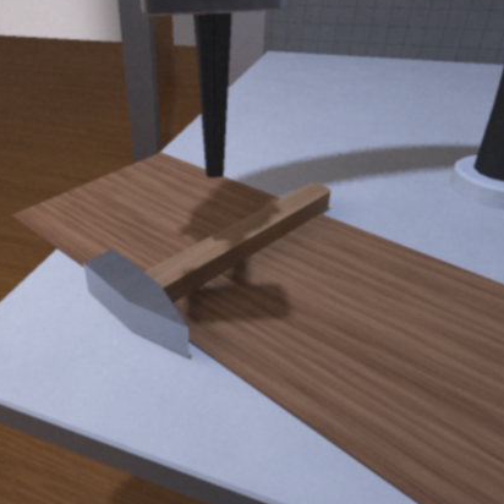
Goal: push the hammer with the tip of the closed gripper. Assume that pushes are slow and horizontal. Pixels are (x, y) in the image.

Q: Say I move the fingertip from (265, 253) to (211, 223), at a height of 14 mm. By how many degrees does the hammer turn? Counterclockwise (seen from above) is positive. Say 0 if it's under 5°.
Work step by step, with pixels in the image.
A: In the image, it goes mostly left.
The center of mass is at (148, 286).
The push's line passes above the center of mass.
Pushing left, above the center of mass, turns it counterclockwise.
Answer: 27
